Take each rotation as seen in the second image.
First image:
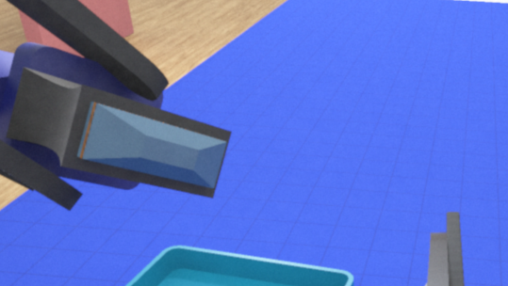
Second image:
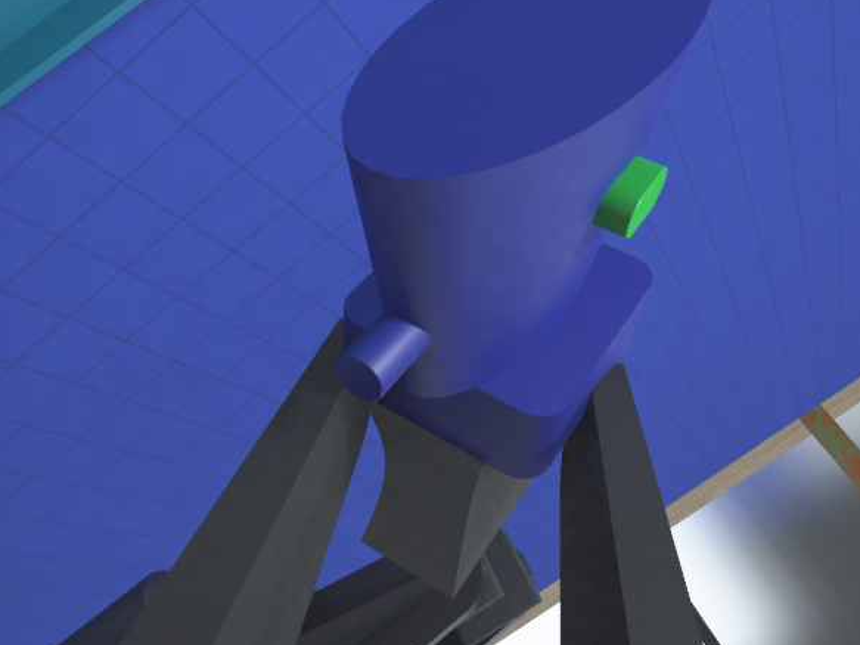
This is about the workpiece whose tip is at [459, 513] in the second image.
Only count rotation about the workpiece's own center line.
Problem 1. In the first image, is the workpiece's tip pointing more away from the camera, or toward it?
Toward
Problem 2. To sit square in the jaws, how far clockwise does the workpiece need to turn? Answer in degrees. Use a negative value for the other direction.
-23
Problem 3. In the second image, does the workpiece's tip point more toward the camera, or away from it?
Away
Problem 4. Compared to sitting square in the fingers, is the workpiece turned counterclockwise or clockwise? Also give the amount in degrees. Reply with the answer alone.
Clockwise, 23°
